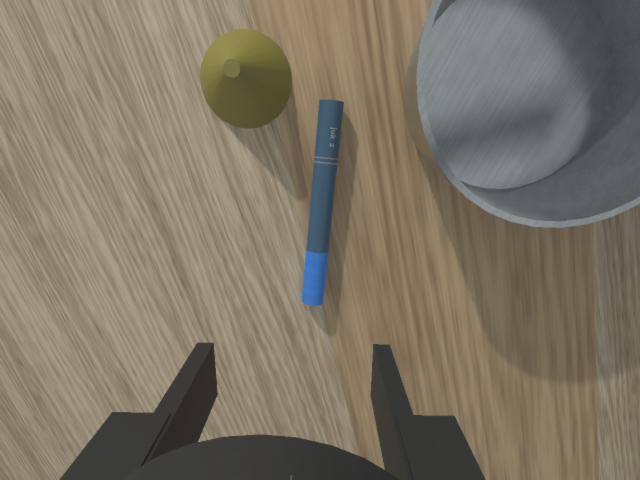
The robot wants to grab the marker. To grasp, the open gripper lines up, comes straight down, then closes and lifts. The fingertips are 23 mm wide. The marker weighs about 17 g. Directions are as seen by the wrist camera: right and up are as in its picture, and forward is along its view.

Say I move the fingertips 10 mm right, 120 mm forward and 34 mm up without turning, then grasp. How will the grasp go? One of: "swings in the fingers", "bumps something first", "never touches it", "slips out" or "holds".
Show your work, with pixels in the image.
Open fingertips: (277, 261) and (360, 262)
Their height above the table: 7 mm
Way in: clear.
The fingers overlap it by 9 mm from their tips.
Width at the pads: 16 mm
Once gripped, the pads press on it head-on.
Weight: about 17 g
Center of mass: (321, 209), 36 mm horizontally from the middle of where it's gripped
The pads can hold that.
Answer: holds
